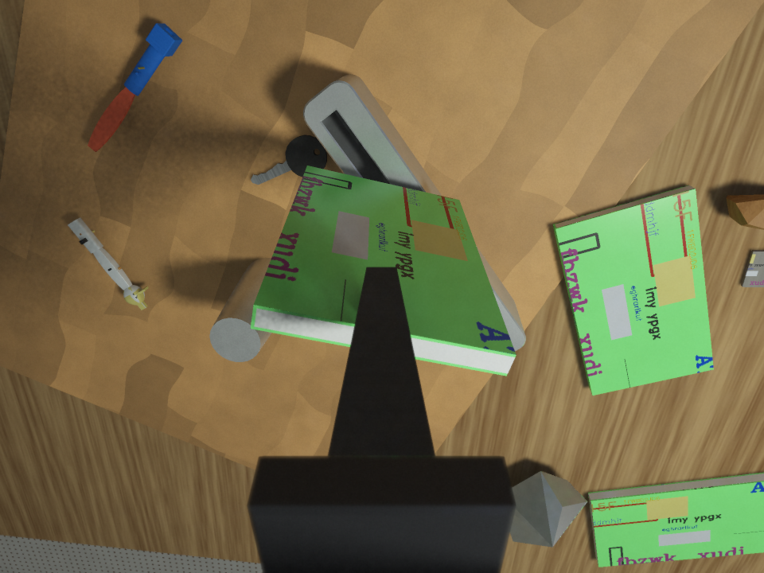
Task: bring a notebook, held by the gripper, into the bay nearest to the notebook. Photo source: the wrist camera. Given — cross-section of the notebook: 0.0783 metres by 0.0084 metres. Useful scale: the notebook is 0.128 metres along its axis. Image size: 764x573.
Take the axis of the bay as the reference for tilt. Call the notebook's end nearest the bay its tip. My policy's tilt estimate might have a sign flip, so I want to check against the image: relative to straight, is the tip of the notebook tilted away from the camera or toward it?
The tip is tilted toward the camera.
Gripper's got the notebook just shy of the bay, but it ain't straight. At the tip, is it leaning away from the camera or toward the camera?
Toward
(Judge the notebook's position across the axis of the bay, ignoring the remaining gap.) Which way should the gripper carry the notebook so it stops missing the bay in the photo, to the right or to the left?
It should carry it to the left.
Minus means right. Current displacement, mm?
-5 mm
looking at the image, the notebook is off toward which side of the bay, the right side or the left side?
the right side
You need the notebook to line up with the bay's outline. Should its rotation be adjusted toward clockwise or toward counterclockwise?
It should be adjusted toward clockwise.
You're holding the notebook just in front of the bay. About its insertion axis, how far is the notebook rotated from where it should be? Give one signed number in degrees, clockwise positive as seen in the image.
-40°
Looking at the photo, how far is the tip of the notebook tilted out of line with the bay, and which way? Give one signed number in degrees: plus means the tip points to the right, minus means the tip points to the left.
-6°
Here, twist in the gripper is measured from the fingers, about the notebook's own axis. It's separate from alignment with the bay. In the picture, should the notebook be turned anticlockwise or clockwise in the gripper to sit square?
anticlockwise
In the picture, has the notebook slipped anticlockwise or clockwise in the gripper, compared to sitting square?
clockwise
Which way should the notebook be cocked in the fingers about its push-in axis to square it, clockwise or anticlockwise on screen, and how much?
anticlockwise, 13°
